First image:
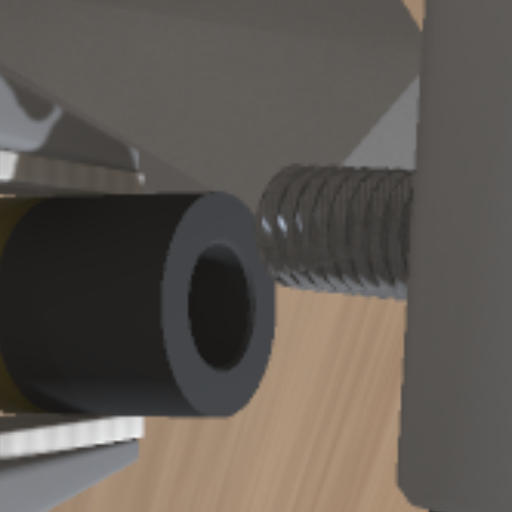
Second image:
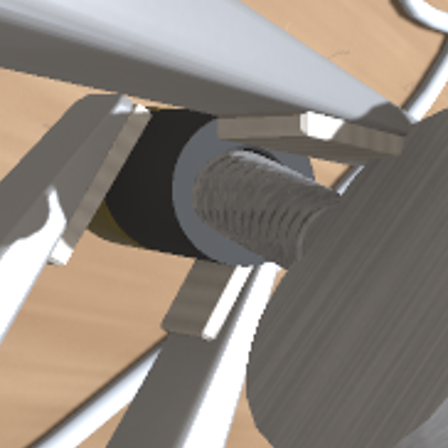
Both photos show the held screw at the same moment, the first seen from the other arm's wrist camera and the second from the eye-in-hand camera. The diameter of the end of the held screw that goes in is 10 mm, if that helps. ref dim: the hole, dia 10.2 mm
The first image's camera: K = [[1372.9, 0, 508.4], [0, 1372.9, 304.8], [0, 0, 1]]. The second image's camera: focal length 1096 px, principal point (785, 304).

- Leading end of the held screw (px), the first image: (292, 226)
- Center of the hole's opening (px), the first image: (223, 305)
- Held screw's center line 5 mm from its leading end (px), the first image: (344, 230)
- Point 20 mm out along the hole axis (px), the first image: (450, 305)
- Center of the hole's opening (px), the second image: (248, 190)
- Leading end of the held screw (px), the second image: (232, 190)
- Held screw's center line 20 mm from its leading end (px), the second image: (339, 244)
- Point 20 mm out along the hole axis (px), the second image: (354, 204)
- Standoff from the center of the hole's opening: 8 mm
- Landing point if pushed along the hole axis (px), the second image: (193, 185)
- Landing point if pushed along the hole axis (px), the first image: (204, 228)
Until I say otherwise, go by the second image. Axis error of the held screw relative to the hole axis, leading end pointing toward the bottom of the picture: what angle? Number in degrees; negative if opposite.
-12
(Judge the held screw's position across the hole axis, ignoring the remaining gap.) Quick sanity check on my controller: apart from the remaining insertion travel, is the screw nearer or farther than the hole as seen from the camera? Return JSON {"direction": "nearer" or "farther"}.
{"direction": "nearer"}
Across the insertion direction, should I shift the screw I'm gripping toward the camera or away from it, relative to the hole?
I should shift it away from the camera.
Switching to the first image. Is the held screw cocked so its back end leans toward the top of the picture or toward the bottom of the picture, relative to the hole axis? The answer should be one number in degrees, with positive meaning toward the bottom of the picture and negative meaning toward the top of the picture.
+4
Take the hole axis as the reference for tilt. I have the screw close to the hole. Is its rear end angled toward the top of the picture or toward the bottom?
Bottom
